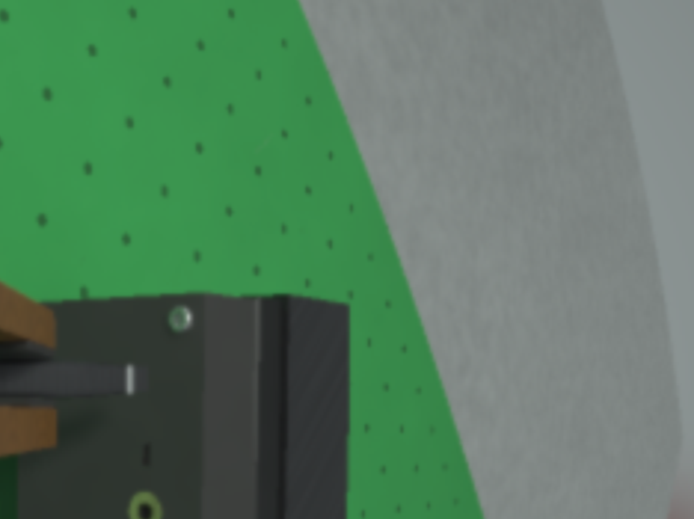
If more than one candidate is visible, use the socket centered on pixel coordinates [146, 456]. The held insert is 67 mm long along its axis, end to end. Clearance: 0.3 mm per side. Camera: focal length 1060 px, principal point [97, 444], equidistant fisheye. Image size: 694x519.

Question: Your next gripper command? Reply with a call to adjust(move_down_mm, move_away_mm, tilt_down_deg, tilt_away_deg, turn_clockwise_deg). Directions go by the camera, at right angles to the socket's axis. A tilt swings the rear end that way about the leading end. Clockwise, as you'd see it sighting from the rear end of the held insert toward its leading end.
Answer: adjust(15.5, 11.9, 0, -13, 2)
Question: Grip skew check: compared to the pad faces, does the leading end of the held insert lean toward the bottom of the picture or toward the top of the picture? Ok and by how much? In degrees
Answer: 0°
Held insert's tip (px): [146, 379]
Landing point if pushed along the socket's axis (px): [189, 380]
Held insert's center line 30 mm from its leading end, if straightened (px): [39, 377]
